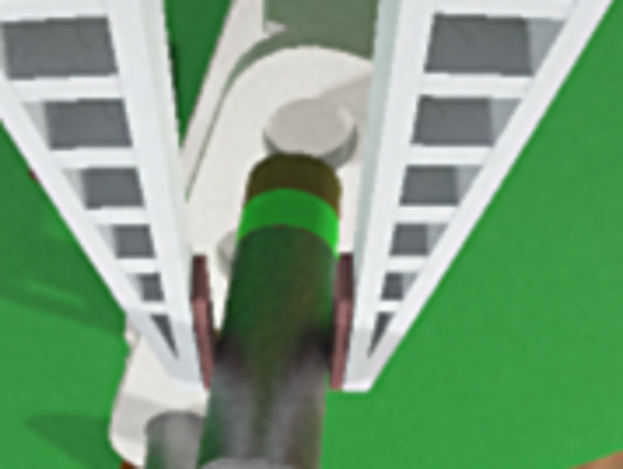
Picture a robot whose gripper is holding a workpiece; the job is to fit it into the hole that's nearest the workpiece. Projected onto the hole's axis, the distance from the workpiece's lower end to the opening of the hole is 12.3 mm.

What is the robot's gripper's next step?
Tilt the workpiece's tail end 7° to the right and 6° toward the viewer, pivoting on its tip. Move the workpiece 3 mm to the right and 3 mm toward the viewer. Then slide it straight in.

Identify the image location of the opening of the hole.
(309, 139)

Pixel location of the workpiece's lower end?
(294, 186)

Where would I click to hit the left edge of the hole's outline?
(261, 141)

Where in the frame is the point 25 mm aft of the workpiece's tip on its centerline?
(281, 285)

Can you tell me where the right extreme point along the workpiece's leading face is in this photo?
(342, 188)

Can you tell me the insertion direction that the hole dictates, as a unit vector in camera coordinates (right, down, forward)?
[0.00, -0.71, 0.71]

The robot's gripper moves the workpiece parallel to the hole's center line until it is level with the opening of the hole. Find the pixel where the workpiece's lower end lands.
(293, 150)
